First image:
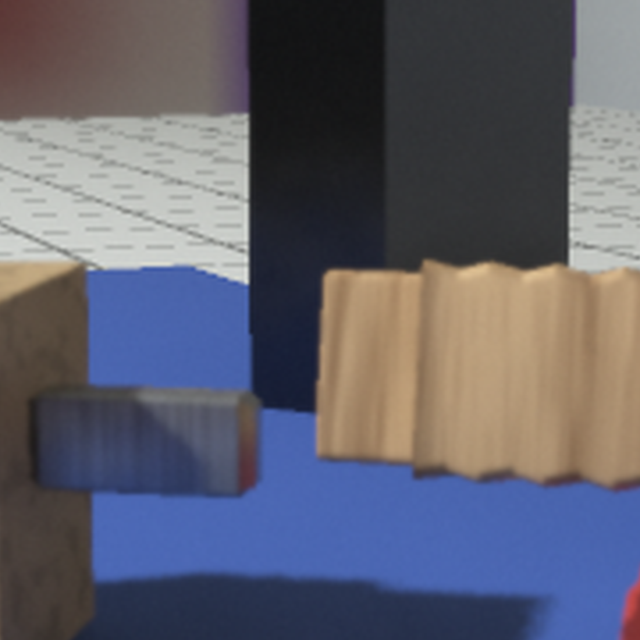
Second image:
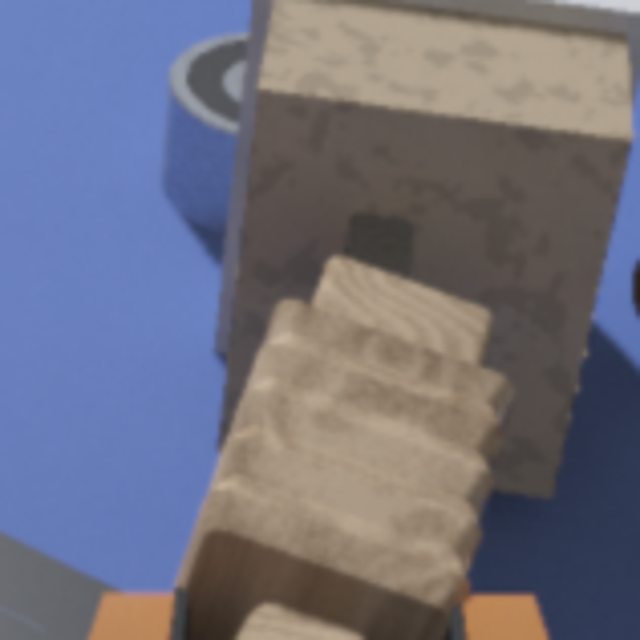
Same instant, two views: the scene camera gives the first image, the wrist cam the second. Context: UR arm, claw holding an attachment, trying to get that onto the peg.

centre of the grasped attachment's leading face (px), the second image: (379, 372)
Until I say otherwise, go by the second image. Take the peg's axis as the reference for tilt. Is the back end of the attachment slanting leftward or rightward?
It slants leftward.
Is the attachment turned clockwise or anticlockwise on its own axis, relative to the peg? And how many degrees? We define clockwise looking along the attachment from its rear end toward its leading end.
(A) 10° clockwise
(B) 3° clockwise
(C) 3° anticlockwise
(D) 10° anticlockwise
A
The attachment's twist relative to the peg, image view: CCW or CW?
CW
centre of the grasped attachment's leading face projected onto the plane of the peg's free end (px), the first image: (259, 364)
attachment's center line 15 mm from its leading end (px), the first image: (485, 373)
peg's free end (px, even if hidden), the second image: (362, 396)
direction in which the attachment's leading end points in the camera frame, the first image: [-0.95, -0.05, 0.31]
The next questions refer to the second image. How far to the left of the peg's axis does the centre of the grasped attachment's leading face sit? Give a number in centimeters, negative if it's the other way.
-0.13
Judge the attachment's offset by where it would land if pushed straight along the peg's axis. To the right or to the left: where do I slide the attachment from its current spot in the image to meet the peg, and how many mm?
To the left, 1.3 mm
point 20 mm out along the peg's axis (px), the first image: (455, 451)
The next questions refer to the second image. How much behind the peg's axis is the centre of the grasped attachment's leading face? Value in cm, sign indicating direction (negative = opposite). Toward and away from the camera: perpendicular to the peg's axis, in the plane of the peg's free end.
-0.80
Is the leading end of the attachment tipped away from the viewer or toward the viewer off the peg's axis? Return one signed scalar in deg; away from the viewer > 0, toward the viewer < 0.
0
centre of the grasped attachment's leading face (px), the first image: (339, 366)
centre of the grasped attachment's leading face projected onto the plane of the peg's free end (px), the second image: (384, 319)
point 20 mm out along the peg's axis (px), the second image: (349, 534)
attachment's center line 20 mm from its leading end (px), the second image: (337, 511)
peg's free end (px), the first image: (258, 444)
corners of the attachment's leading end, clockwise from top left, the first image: (323, 269), (363, 277), (354, 458), (314, 460)
